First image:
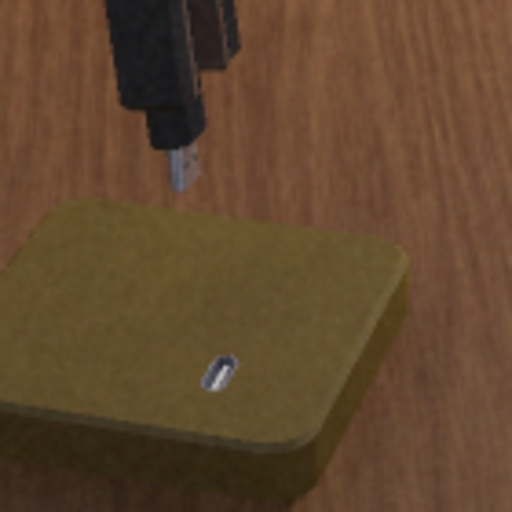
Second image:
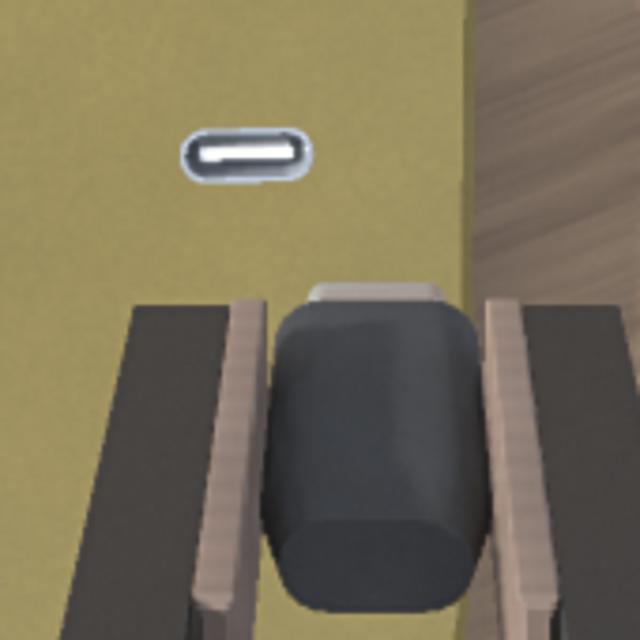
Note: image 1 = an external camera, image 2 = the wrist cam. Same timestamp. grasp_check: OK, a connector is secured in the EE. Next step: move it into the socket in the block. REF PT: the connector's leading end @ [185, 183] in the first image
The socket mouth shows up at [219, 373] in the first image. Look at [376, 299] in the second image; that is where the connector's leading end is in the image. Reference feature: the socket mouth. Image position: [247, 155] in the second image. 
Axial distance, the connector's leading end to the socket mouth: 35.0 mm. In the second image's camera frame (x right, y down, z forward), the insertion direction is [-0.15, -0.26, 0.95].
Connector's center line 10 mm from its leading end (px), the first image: [176, 118]
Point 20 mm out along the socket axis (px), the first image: [214, 259]
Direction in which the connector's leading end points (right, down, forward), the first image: [0.14, 0.95, 0.27]
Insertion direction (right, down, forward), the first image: [0.06, 0.89, 0.45]
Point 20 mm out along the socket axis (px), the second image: [279, 212]
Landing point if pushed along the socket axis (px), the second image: [303, 184]
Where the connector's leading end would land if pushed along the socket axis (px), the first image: [196, 385]
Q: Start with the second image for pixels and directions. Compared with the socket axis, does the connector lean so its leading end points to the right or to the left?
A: Right
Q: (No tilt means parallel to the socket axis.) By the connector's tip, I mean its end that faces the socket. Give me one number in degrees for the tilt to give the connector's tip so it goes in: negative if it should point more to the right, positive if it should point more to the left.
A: +9°
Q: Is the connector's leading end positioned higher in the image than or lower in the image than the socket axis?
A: Lower
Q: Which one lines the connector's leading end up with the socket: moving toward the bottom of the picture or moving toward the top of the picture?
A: Up
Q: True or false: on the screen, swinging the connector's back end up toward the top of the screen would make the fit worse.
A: False
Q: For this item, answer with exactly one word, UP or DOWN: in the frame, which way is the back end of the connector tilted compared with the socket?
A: DOWN
